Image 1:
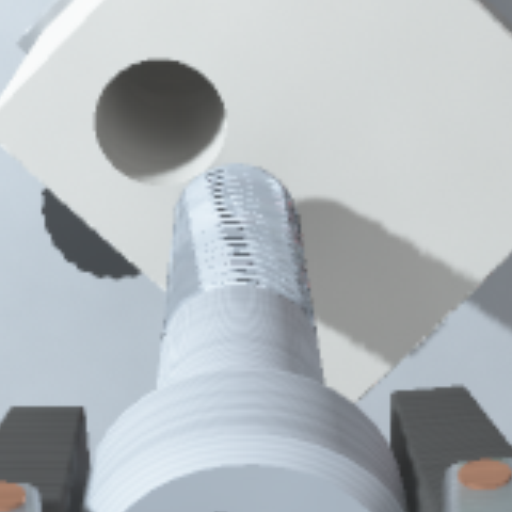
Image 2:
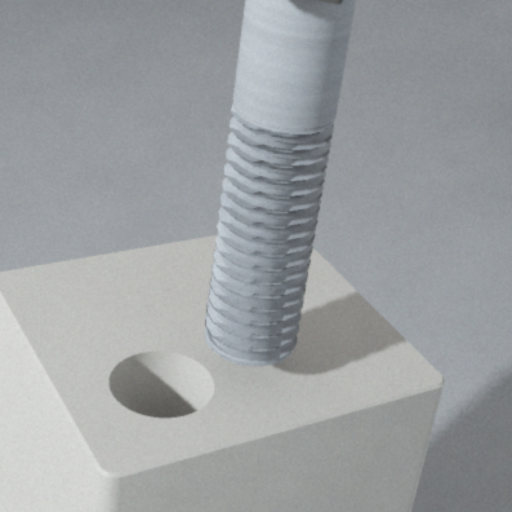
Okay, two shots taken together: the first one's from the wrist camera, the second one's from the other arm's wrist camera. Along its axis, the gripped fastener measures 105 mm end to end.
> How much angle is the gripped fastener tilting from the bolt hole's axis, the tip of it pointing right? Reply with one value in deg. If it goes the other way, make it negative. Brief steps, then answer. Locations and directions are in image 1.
Tip at (236, 219)
50 mm back along its center line: (239, 346)
If it were straight, that would be at (242, 346)
The difference has a component of 3.2 px left
At about 8.06 px/mm, that's 3.2 / 8.06 = 0.4 mm
Its rear end leans asin(0.4 / 50) = 0° that way
So: 0
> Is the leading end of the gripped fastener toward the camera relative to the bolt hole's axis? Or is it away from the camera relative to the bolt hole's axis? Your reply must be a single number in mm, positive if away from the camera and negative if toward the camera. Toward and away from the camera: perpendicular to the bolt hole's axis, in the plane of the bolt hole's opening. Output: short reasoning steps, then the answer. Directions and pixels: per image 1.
Image 1: tip at (236, 219), bolt hole at (160, 123)
Image 2: tip at (249, 339), bolt hole at (161, 383)
Let g be the gap along the axis, d the offset away from image 1's camera, and s the offset to the right in image 1
s ≈ 12.8 mm
In image 1 it looks 13.6 mm out along the axis: 0.26 g + 0.96 d - 0.11 s = 13.6
In image 2 it looks 10.6 mm out along the axis: 0.78 g - 0.22 d + 0.58 s = 10.6
Solving: g = 7.9 mm, d = 13.5 mm
So: 13.5
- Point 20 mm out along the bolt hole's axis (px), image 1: (155, 157)
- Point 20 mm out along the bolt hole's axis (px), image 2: (170, 302)
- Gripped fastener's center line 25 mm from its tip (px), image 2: (265, 237)
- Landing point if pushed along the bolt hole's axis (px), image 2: (245, 369)
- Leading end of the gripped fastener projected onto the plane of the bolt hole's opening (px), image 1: (235, 204)
